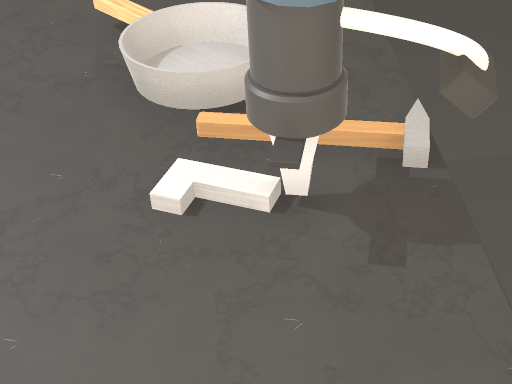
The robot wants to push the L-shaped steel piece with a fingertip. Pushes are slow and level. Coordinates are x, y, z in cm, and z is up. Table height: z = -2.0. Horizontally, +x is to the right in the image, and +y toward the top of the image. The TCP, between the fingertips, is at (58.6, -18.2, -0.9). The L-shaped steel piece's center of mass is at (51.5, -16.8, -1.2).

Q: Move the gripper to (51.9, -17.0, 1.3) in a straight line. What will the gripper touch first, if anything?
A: The L-shaped steel piece
